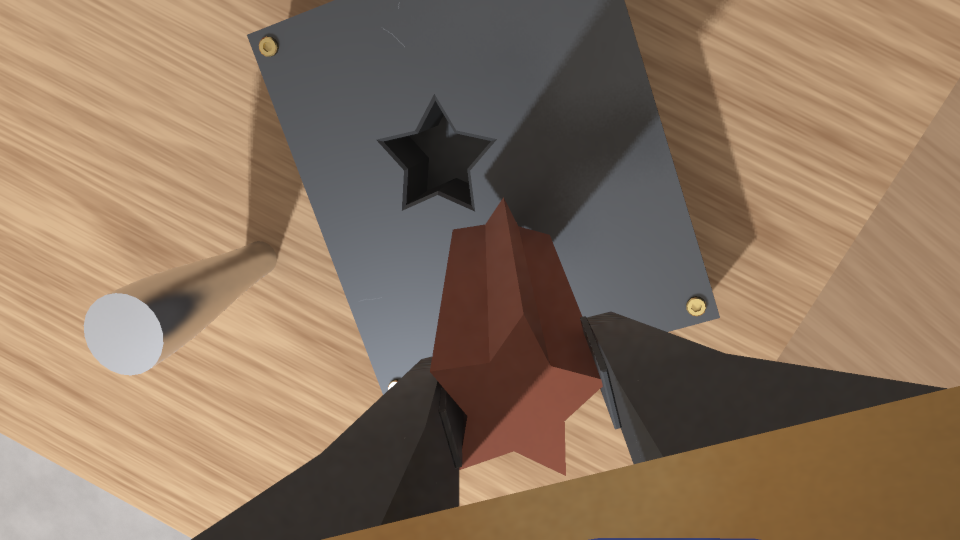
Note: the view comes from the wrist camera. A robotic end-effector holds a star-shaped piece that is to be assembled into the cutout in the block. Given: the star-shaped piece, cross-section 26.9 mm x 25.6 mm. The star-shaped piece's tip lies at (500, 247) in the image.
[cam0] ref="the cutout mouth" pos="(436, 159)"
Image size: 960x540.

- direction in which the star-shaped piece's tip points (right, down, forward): [0.00, -0.23, 0.97]
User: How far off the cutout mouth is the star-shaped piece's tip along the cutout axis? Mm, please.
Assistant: Hard to tell from nearly end-on: roughly 0 to 24 mm. A side view would settle it.
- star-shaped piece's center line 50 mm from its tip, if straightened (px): (467, 295)
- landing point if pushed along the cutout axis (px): (508, 235)
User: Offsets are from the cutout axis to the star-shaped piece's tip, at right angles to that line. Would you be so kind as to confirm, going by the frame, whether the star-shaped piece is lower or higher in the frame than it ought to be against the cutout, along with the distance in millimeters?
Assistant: Lower, 22.0 mm
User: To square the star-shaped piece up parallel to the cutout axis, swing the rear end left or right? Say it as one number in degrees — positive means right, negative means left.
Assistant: -10
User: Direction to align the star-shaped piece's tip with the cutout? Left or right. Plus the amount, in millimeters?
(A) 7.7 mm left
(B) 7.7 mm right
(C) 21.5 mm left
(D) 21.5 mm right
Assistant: C
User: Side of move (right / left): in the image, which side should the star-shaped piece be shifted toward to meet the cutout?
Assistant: Left
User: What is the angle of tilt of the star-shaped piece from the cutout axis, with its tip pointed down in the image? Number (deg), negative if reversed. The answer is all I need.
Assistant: 1
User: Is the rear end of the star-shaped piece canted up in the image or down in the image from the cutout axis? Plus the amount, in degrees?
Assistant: up, 1°
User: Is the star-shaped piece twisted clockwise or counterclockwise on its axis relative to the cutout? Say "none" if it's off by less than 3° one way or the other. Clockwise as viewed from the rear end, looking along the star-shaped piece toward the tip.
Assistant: clockwise
